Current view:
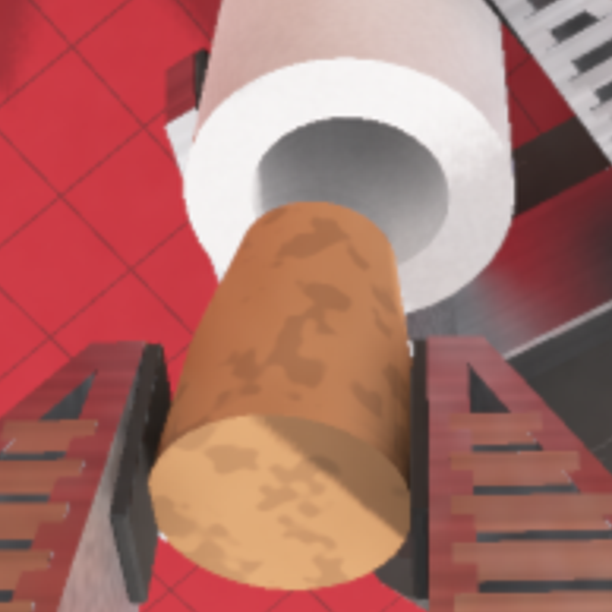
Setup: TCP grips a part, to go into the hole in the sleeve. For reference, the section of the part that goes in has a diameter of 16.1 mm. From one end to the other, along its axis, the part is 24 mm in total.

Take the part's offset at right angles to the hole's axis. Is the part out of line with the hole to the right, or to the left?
left
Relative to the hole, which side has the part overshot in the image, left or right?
Left
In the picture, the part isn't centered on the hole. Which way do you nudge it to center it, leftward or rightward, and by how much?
Rightward, 2 mm
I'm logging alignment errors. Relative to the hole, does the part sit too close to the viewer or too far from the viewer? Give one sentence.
It sits too close to the viewer.
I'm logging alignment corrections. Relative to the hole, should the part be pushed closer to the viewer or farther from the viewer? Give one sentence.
It should be pushed farther from the viewer.
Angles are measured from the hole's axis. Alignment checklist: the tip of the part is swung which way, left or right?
right
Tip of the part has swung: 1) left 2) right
2
